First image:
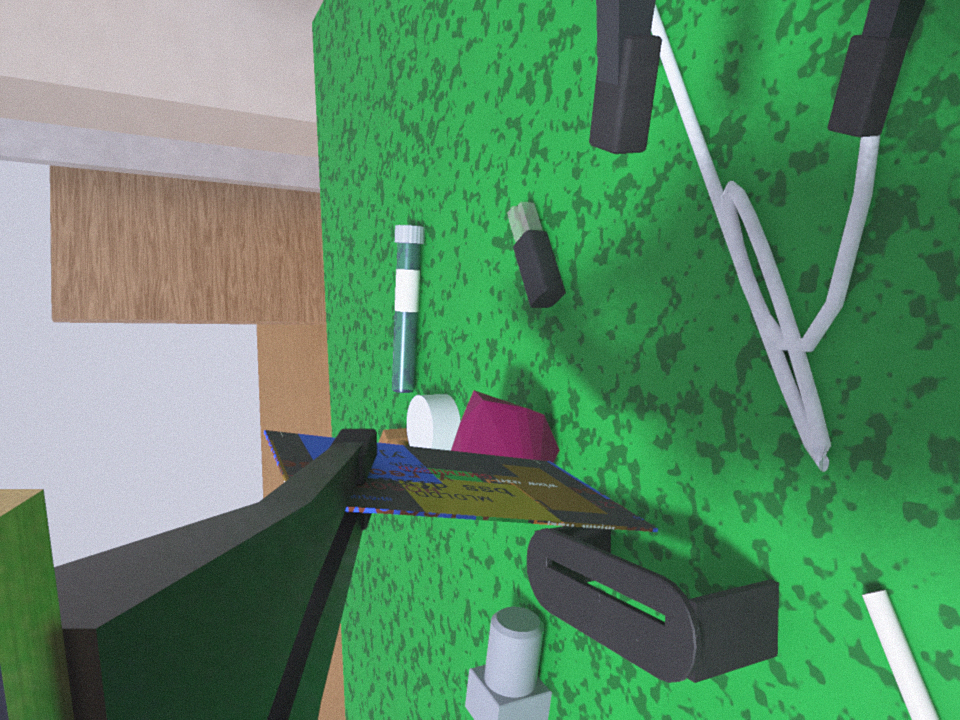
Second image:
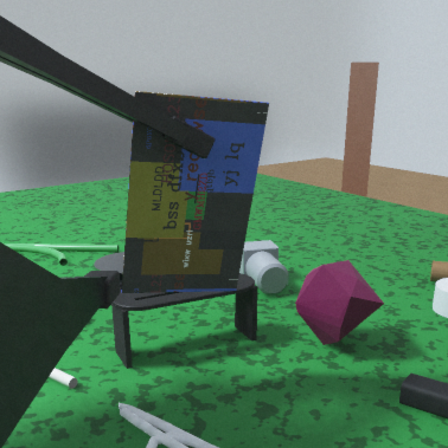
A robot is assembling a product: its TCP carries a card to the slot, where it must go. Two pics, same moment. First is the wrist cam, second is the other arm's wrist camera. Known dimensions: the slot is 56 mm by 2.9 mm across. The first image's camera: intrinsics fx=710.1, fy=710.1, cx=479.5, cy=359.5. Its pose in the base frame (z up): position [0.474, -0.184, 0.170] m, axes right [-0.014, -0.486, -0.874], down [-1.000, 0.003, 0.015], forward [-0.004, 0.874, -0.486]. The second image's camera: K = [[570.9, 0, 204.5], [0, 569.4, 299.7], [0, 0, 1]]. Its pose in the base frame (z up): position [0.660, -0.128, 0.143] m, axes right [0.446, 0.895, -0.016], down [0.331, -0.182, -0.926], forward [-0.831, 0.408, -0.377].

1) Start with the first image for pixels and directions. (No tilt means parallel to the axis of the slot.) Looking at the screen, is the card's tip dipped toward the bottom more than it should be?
Yes

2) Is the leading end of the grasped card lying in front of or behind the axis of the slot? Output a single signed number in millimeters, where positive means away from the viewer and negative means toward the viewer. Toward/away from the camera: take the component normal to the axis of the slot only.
-27

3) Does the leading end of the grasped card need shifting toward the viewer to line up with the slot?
no

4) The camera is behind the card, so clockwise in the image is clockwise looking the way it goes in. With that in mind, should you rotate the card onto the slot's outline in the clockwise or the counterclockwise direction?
Rotate it in the counterclockwise direction.

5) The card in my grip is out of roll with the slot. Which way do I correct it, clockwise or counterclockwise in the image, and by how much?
Counterclockwise, by 8°.

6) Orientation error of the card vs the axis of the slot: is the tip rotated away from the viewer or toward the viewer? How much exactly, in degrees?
toward, 1 degree

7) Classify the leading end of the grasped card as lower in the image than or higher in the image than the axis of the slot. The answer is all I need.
higher
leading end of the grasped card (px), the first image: (597, 492)
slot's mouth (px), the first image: (598, 588)
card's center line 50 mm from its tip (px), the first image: (427, 476)
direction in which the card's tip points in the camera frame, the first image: [0.90, 0.15, 0.41]
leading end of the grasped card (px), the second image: (180, 291)
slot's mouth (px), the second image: (185, 290)
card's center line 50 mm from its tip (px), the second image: (193, 186)
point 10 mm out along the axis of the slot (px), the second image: (185, 272)
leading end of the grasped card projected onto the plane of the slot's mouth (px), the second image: (181, 319)
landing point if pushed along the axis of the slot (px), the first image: (636, 487)
